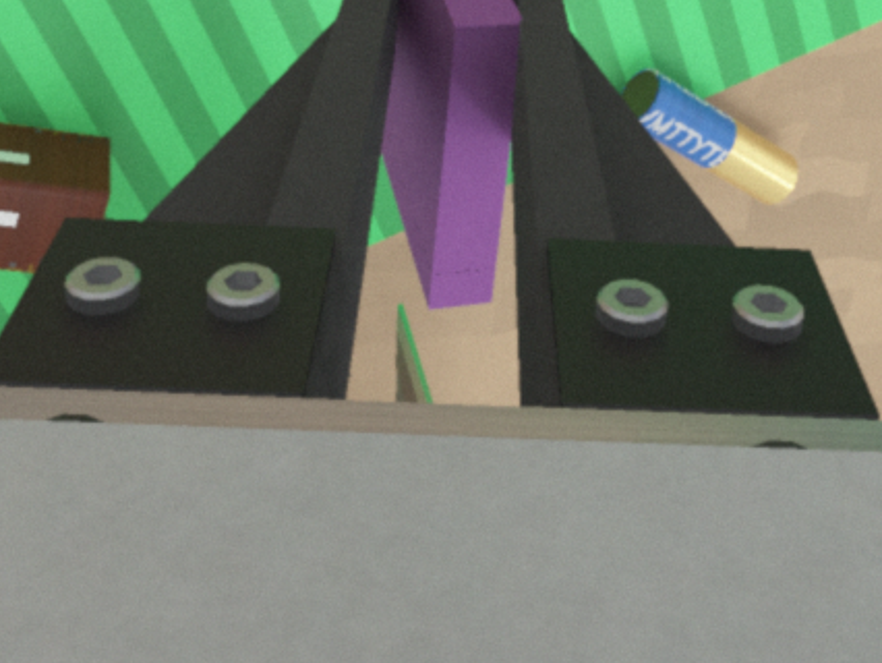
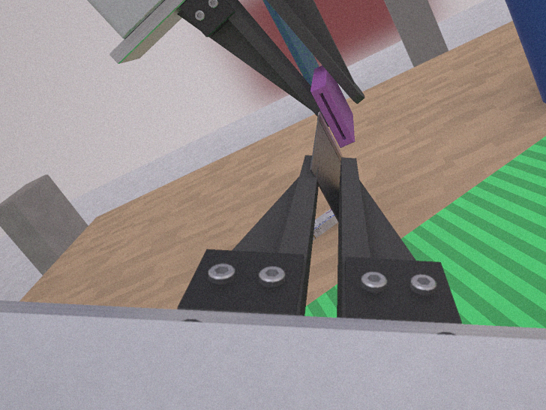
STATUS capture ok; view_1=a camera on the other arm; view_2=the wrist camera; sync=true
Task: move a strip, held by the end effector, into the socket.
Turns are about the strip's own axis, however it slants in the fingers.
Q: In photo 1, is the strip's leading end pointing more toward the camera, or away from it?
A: Toward
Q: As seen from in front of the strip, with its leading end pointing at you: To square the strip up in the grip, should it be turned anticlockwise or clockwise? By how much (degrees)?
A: Anticlockwise, 29°
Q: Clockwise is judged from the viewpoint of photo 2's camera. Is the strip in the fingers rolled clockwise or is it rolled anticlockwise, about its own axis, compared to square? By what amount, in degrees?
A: Anticlockwise, 29°
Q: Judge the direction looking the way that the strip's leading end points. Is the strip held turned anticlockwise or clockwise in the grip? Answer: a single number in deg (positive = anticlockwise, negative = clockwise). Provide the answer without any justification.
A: 29
